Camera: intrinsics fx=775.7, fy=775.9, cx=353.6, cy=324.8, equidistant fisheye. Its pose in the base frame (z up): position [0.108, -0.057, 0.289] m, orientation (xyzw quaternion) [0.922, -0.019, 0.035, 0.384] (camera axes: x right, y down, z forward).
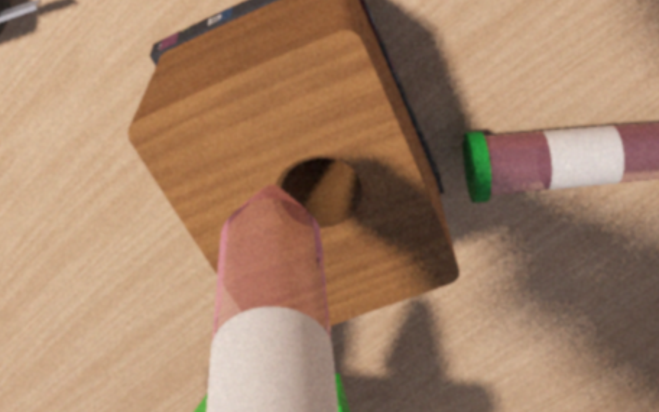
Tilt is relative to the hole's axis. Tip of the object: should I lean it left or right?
Right.
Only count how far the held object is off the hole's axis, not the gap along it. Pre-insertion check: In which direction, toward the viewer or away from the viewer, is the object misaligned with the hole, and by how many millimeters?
Toward the viewer, 20 mm
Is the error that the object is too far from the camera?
No
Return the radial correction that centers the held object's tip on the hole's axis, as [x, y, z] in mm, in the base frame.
[12.2, -21.0, 1.9]
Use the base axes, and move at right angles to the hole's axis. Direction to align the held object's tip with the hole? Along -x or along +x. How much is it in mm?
12 mm +x
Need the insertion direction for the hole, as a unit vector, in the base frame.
[0.03, -0.07, -1.00]
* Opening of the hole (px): (321, 197)
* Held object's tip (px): (271, 194)
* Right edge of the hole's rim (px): (363, 198)
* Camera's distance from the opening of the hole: 23.1 cm
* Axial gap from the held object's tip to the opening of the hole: 32 mm
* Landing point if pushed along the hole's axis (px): (275, 136)
